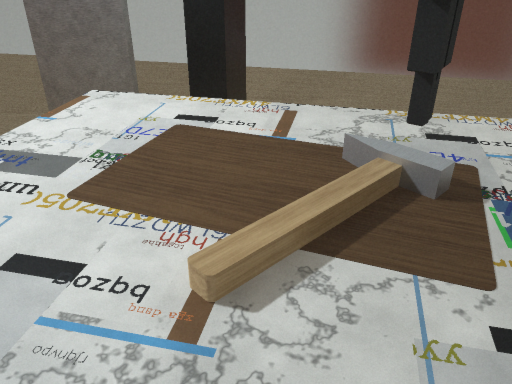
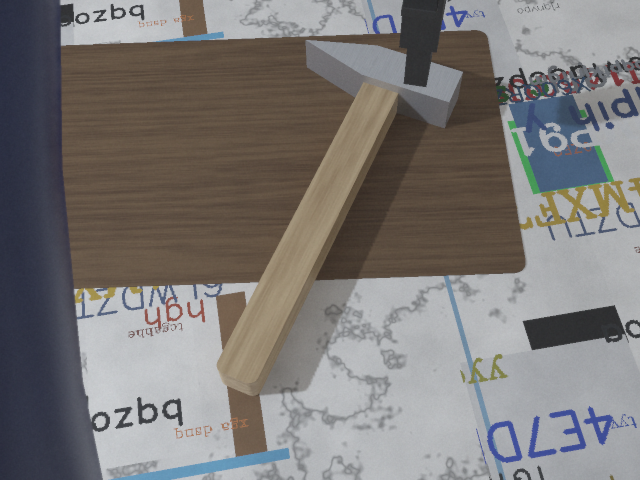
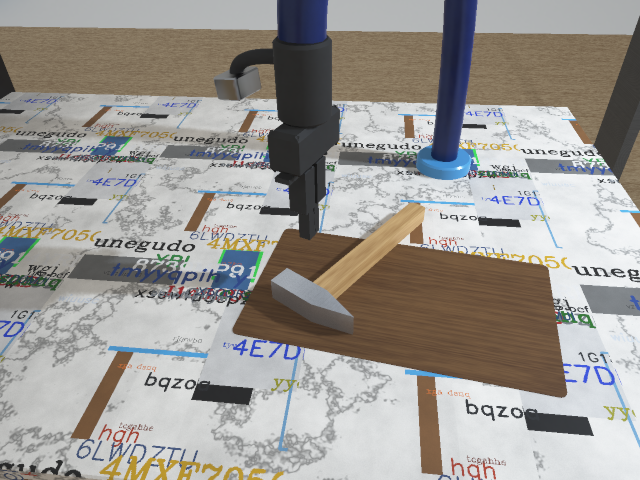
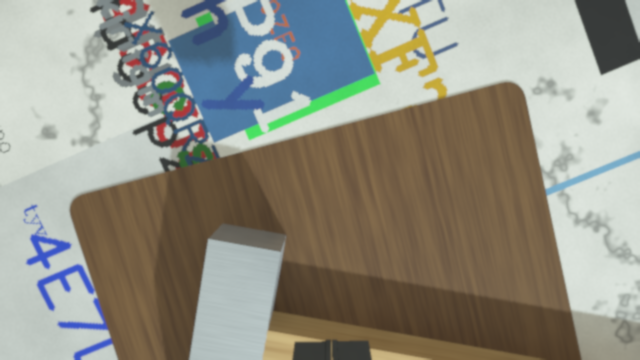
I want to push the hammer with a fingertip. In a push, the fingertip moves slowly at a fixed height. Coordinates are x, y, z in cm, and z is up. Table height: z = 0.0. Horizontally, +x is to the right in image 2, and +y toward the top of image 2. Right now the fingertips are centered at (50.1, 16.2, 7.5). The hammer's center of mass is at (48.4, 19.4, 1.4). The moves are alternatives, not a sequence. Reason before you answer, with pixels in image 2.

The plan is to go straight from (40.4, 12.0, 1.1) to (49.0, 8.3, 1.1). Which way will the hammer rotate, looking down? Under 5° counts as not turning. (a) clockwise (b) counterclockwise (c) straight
Center of mass: (384, 97)
Path: (266, 188) to (399, 236)
Looking along the push, its line passes 9.9 cm right of the center of mass.
Pushing on the right turns it counterclockwise.
Answer: b

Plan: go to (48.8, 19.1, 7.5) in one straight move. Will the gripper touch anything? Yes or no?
Path of the gripper's tip: (417, 73) to (395, 39)
Height above the table: 7.5 cm to 7.5 cm
Nothing is in the way.
Answer: No
